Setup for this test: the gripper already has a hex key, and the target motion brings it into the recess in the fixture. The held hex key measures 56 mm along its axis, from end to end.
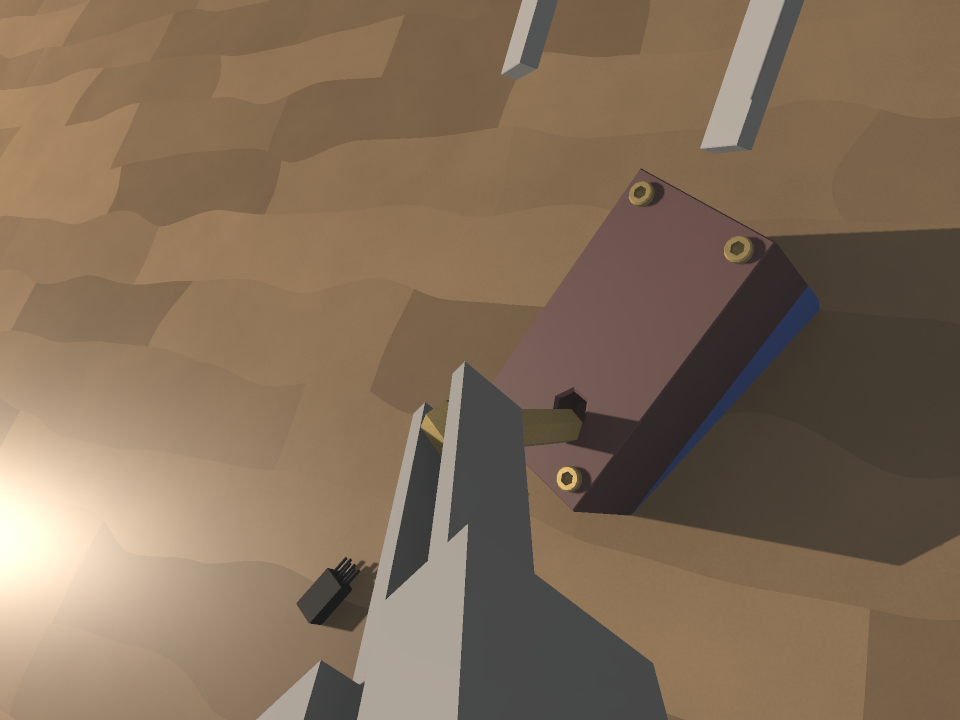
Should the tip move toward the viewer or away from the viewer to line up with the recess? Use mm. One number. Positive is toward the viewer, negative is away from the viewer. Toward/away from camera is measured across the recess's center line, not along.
-0.9
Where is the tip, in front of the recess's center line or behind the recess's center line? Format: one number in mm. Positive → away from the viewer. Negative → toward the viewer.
-0.9
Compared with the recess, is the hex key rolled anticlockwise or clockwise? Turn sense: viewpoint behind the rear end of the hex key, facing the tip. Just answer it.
Clockwise
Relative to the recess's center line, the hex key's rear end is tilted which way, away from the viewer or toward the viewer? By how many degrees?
6° toward
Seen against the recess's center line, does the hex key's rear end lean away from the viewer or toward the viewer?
Toward
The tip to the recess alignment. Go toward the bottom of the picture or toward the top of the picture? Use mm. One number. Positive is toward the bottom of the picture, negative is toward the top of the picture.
-4.3
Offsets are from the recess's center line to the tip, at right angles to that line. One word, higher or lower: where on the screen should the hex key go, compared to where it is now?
higher
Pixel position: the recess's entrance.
(569, 408)
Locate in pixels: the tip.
(566, 425)
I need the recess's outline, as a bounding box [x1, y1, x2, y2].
[555, 391, 585, 426]
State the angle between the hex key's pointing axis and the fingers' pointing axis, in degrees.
39
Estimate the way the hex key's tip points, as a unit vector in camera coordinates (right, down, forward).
[0.51, 0.06, 0.86]
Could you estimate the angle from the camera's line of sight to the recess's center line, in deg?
30
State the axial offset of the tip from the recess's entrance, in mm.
0.8
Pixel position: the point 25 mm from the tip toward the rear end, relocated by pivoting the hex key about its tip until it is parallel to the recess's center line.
(511, 411)
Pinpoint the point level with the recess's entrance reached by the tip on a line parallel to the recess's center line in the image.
(568, 426)
